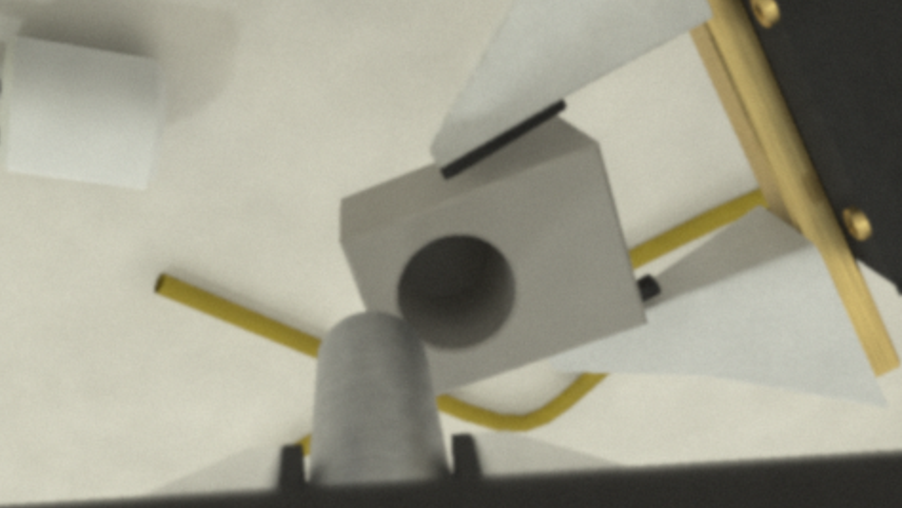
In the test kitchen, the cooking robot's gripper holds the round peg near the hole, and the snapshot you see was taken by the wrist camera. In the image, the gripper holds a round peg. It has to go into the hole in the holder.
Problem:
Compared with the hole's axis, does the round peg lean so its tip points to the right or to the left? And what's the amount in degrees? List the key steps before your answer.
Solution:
Tip at [371, 363]
30 mm back along its center line: [377, 450]
If it were straight, that would be at [377, 450]
The difference has a component of 0.0 px to the left
At about 8.43 px/mm, that's 0.0 / 8.43 = 0.0 mm
Its tail end leans asin(0.0 / 30) = 0° that way
Answer: 0 deg
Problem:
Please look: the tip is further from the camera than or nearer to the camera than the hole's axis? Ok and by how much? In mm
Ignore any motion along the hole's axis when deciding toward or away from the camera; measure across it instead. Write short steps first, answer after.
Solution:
Tip at [371, 363], hole at [456, 294]
Gap along the axis ≈ 13.8 mm
Pushed straight in, it lands at [369, 333]
Its miss has a component of 20.9 px further from the camera
Scale that way ≈ 6.14 px/mm
Offset = 20.9 / 6.14 = 3.4 mm
Answer: Further, 3.4 mm
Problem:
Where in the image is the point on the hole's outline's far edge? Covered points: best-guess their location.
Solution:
[466, 348]
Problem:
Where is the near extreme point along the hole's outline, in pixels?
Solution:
[446, 237]
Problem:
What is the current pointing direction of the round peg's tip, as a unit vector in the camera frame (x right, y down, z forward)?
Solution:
[0.04, -0.41, 0.91]
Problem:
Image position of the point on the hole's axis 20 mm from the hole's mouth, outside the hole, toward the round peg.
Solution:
[471, 335]
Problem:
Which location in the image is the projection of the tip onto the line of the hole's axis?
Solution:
[466, 321]
